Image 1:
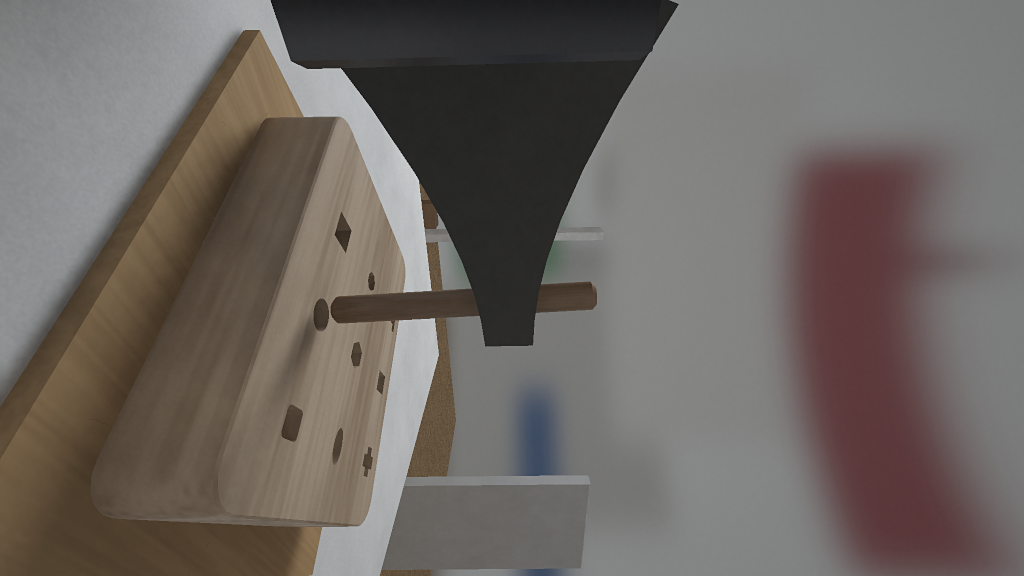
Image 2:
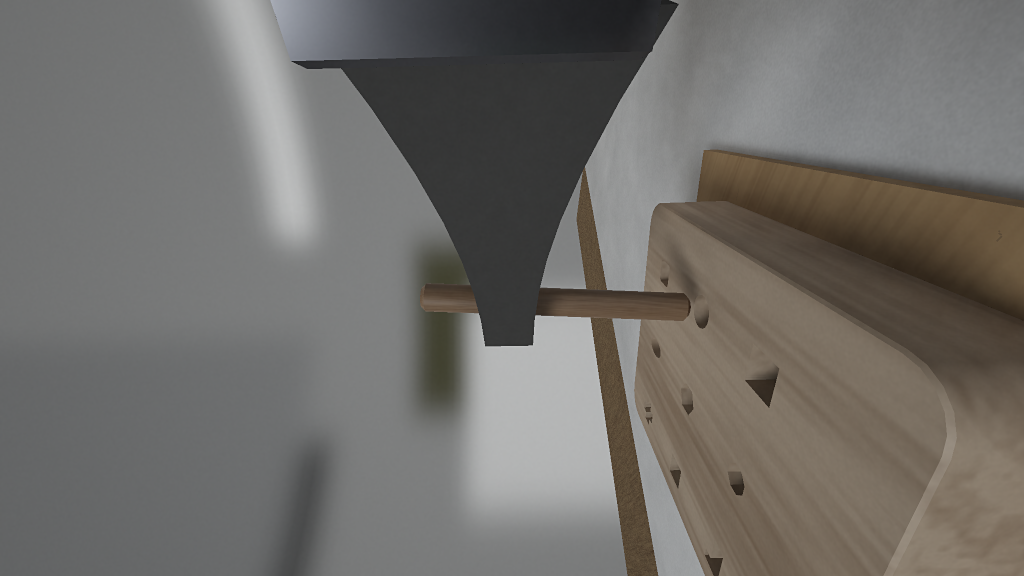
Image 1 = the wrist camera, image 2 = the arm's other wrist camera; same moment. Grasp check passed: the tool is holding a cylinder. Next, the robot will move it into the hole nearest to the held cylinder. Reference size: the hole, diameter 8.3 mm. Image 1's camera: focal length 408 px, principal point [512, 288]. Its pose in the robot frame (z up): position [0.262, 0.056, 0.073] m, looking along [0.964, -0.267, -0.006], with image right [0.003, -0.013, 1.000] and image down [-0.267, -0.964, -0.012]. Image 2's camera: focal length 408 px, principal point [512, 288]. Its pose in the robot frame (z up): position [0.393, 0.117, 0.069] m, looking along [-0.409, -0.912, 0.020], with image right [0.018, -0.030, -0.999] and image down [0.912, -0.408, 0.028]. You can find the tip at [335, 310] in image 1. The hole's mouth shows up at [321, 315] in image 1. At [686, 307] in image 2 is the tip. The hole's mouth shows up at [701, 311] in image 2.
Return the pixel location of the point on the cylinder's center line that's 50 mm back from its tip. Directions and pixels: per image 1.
[537, 298]

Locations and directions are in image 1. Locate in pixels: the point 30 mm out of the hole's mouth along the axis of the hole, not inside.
[441, 313]

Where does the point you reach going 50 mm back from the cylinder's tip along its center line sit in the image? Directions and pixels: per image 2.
[479, 299]

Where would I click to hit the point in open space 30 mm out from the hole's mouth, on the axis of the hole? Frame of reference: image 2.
[577, 315]

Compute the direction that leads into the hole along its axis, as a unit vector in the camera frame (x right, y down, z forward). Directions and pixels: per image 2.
[1.00, -0.03, -0.02]

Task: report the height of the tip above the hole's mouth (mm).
4.0 mm

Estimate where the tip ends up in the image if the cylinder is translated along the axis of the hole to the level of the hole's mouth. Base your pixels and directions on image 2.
[702, 306]

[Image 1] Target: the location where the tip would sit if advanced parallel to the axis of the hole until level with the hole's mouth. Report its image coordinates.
[319, 310]

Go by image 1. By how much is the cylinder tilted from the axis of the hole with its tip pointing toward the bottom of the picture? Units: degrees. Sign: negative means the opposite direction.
2

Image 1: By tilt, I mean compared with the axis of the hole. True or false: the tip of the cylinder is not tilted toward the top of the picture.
True

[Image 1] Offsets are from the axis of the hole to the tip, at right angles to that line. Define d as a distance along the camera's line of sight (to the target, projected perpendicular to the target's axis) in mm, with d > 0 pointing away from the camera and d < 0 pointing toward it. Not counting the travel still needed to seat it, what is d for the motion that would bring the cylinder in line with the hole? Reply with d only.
1.2

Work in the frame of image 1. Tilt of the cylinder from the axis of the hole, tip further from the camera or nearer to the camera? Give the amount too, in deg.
further, 4°

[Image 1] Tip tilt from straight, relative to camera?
4° away from the camera.

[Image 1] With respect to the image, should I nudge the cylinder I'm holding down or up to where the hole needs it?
down

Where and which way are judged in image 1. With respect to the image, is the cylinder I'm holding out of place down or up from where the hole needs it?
up
